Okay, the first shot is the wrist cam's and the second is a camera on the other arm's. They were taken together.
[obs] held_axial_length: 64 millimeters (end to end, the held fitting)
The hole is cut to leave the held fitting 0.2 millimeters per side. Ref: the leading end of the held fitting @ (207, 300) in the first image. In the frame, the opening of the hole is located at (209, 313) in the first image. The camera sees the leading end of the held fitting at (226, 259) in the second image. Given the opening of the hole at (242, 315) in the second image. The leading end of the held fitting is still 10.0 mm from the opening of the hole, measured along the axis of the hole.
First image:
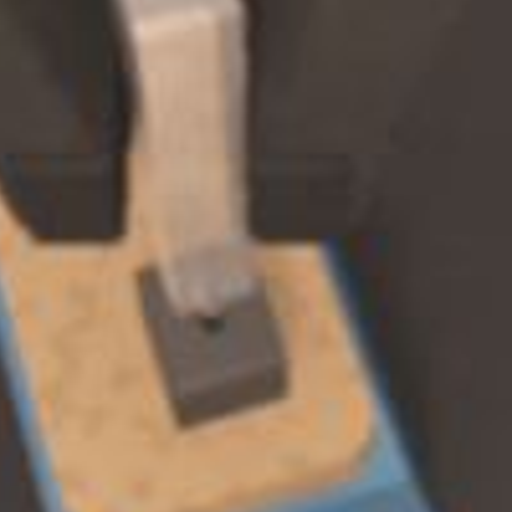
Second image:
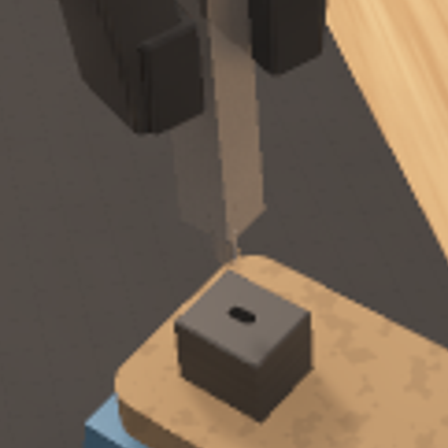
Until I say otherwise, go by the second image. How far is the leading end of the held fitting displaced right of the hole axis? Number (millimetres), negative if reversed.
-1.6
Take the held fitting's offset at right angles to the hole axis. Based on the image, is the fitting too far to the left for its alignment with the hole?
Yes
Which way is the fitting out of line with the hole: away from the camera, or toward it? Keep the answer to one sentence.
It is out of line away from the camera.
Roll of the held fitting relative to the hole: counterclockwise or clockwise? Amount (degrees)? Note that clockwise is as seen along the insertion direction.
Can't tell exactly from this view: probably between 27.0° clockwise and 7.0° counterclockwise. A closer look or another angle would help.
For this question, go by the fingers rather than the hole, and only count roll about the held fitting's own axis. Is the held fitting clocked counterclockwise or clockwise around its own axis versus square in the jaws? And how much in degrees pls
Can't tell exactly from this view: somewhere between 2.0° counterclockwise and 36.0° counterclockwise. I'd look again from closer, or from another side.
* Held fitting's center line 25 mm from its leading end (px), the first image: (196, 197)
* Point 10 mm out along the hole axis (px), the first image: (205, 277)
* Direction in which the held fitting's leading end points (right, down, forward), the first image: [0.00, 0.45, 0.89]
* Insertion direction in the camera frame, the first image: [0.00, 0.45, 0.89]
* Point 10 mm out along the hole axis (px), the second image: (238, 268)
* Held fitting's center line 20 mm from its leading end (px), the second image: (217, 159)
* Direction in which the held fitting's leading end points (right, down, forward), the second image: [0.10, 0.79, 0.61]
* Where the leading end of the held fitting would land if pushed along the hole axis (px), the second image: (230, 305)
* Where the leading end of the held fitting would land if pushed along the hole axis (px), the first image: (211, 335)
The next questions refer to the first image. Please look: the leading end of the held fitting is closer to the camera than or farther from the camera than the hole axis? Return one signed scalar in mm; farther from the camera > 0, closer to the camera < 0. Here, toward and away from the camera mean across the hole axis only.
-2.6
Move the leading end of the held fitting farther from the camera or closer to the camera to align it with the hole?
Farther
